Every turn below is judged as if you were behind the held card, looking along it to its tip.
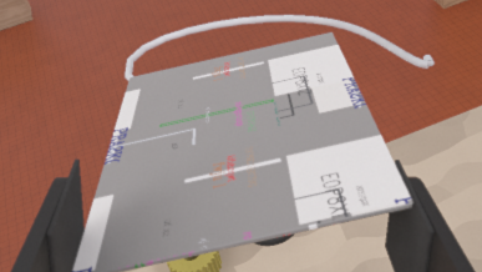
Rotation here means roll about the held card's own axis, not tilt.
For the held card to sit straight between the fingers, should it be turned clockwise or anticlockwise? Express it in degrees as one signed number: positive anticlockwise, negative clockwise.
-14
